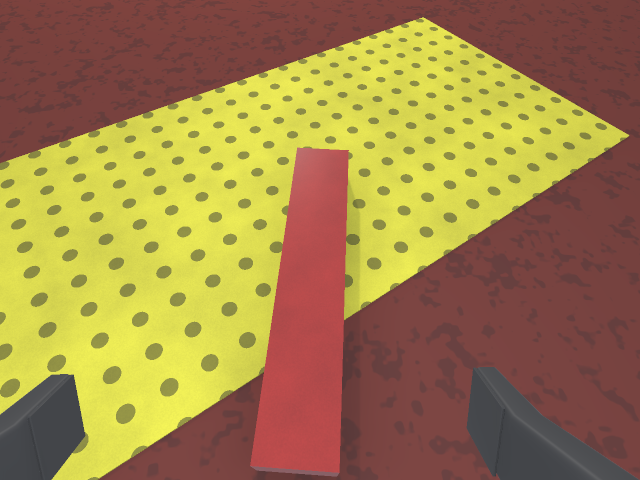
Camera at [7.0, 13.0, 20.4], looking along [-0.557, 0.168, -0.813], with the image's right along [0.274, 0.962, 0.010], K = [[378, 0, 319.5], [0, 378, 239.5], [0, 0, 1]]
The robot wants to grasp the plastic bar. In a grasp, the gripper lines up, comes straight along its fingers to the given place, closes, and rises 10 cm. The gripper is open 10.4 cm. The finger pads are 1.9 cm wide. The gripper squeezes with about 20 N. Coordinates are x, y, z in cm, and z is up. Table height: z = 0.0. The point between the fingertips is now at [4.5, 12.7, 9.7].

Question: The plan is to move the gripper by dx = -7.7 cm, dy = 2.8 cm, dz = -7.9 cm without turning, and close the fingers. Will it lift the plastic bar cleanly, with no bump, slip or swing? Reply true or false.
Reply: true

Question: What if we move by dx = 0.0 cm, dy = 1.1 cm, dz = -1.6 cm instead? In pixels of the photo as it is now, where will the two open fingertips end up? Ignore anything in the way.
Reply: [144, 406] and [483, 400]

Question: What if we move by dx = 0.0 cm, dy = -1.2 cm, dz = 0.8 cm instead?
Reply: [11, 412] and [438, 404]
